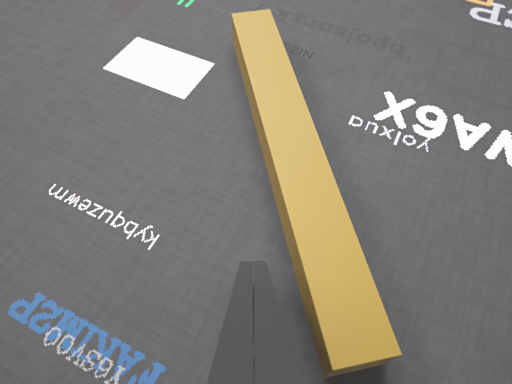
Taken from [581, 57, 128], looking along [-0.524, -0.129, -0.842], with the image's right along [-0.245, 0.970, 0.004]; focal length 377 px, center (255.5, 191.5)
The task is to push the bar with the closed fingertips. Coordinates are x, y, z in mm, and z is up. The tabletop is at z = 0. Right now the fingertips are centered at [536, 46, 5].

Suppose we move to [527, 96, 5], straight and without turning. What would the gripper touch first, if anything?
The bar

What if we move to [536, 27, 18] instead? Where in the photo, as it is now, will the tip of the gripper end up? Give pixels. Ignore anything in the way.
[198, 244]

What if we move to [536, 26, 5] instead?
[197, 259]

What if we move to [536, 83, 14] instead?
[371, 291]

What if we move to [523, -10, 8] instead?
[117, 203]
